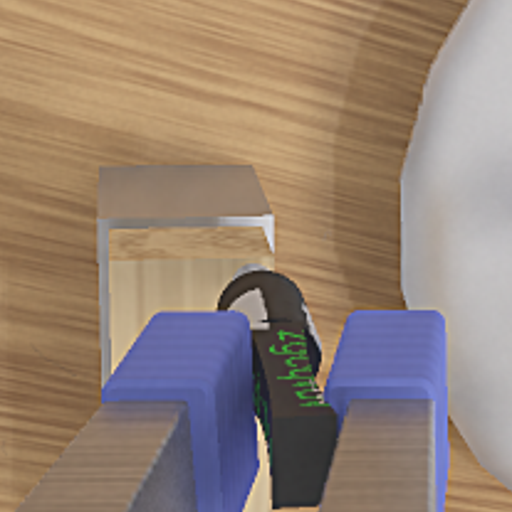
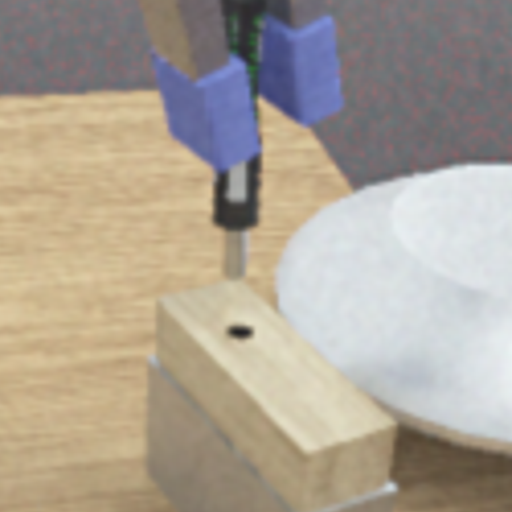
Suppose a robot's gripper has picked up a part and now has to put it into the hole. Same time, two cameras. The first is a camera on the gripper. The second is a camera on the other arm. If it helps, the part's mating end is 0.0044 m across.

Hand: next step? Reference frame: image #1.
Move the part 0.0089 m to the left and 0.0122 m further from the camera. Then guide it straight in.
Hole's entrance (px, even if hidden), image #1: (188, 398)
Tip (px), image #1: (253, 282)
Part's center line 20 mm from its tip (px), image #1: (270, 341)
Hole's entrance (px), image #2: (240, 332)
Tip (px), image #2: (234, 274)
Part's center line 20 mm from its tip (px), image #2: (237, 168)
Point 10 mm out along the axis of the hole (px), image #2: (243, 280)
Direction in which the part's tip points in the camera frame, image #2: [-0.05, 0.78, 0.63]
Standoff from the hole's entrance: 0.0023 m
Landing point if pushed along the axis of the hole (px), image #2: (233, 285)
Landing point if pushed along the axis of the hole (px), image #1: (251, 276)
